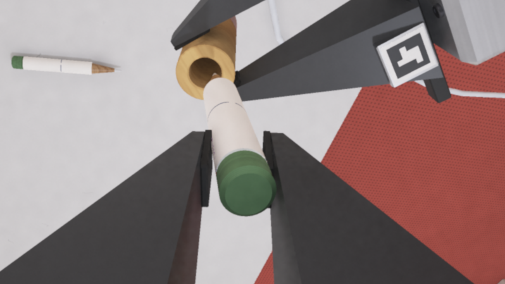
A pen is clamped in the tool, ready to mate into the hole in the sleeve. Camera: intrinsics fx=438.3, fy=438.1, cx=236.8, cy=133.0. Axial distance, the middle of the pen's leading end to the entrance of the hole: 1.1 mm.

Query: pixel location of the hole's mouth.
(205, 73)

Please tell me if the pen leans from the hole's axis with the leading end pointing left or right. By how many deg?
6° left

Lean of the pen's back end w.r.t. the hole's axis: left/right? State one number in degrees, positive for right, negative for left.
6

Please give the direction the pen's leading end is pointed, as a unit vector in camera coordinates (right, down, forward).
[-0.12, -0.37, 0.92]

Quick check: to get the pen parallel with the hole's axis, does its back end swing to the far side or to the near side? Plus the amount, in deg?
9° to the far side

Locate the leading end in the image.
(214, 74)

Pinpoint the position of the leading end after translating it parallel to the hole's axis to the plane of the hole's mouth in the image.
(214, 73)

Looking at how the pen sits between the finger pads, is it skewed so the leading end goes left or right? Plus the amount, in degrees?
7° left

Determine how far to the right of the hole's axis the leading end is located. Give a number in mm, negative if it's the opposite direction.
3

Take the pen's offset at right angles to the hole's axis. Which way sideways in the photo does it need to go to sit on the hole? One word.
left

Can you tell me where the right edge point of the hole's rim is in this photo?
(221, 76)
